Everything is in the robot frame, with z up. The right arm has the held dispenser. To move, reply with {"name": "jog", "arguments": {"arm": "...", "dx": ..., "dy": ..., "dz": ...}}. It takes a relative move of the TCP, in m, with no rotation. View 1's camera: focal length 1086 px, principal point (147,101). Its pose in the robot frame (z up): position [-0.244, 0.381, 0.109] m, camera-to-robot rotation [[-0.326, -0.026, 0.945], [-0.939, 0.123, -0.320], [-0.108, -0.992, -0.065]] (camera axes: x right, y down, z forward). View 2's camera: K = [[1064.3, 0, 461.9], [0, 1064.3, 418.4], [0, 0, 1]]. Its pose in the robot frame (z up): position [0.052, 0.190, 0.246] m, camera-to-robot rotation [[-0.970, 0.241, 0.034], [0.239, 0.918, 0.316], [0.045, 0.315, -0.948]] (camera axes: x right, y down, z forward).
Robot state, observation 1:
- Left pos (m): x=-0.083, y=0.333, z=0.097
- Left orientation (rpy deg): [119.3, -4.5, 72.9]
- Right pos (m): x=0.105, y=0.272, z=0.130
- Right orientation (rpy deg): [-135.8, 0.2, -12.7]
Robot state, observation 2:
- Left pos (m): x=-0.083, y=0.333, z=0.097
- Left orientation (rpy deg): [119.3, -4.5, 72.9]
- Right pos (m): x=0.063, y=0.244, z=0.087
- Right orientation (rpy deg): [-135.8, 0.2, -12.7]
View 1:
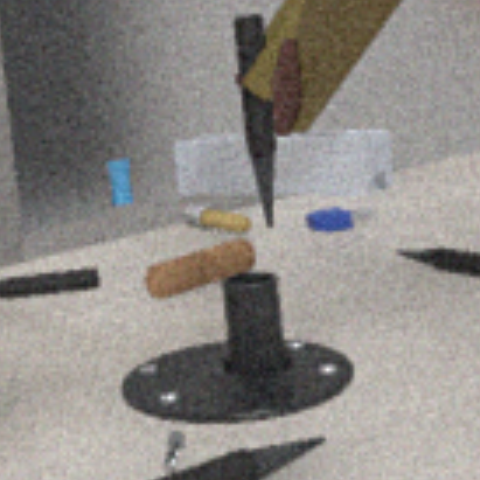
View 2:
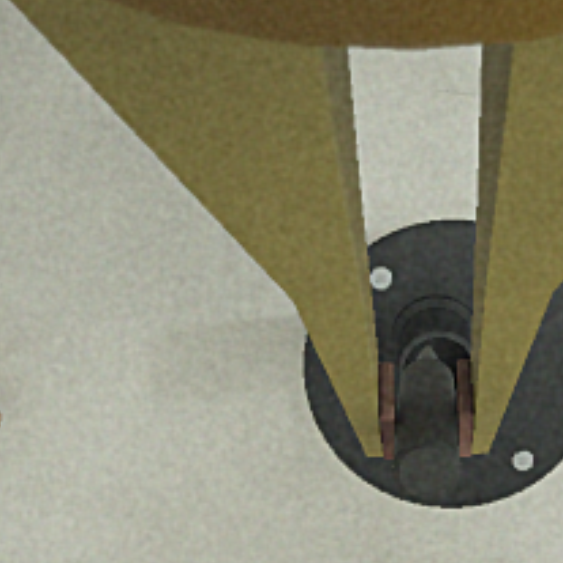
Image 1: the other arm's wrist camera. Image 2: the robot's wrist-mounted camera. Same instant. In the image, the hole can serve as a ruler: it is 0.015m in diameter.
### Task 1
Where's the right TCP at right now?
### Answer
x=0.063, y=0.244, z=0.087
